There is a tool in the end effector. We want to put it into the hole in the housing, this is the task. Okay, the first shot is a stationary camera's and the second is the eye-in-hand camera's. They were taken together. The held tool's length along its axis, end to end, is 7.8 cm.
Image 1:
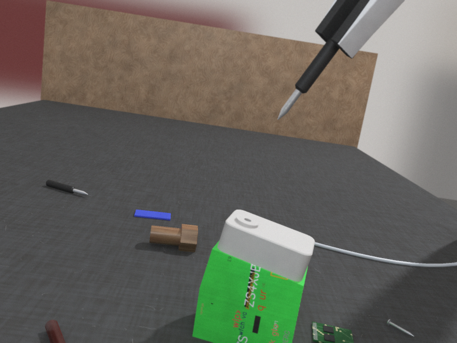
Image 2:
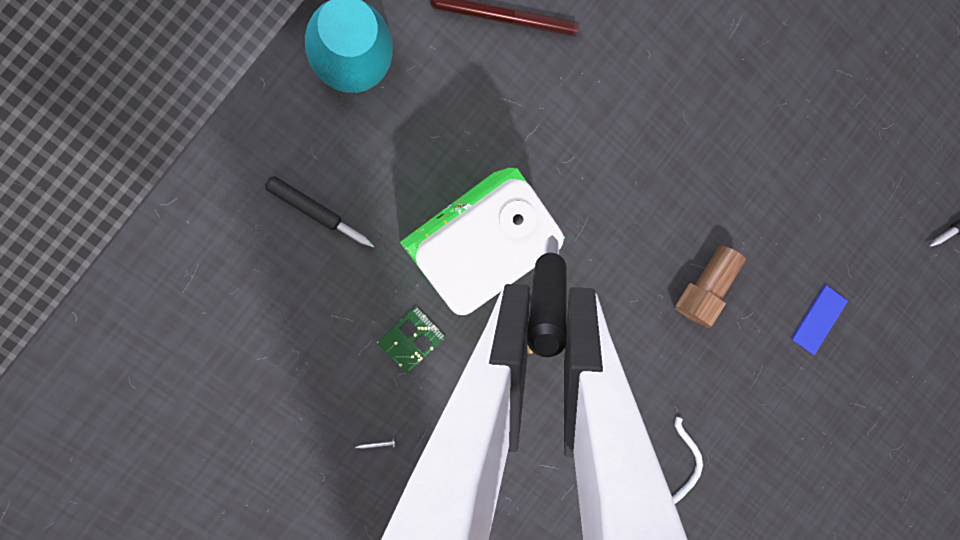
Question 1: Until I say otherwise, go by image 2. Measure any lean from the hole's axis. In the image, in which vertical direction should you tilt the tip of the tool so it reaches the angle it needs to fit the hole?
Down

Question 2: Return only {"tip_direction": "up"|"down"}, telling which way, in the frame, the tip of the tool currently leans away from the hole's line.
{"tip_direction": "up"}

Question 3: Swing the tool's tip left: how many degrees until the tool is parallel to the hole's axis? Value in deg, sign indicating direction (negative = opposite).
11

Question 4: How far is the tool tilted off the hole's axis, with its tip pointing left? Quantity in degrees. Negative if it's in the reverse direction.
-11

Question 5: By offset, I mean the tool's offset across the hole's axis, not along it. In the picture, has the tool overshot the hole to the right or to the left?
It has overshot to the right.

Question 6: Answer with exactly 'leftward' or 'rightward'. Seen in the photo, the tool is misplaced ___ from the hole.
rightward

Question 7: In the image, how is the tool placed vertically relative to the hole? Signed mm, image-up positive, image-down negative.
+2.2 mm

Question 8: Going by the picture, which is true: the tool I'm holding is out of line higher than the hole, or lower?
higher

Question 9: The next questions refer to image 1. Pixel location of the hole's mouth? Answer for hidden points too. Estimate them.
[247, 219]

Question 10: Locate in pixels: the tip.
[277, 119]

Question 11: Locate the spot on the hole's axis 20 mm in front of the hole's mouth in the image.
[255, 197]

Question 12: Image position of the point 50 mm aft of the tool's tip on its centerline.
[318, 65]

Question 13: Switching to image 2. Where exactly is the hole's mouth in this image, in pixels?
[518, 219]

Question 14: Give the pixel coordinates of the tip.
[552, 235]

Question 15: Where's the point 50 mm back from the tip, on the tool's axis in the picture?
[548, 295]

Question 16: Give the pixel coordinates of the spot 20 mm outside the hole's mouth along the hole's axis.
[523, 223]

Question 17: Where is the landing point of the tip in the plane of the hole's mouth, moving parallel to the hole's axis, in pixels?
[521, 215]

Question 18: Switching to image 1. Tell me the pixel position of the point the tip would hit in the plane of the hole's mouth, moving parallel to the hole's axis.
[244, 219]
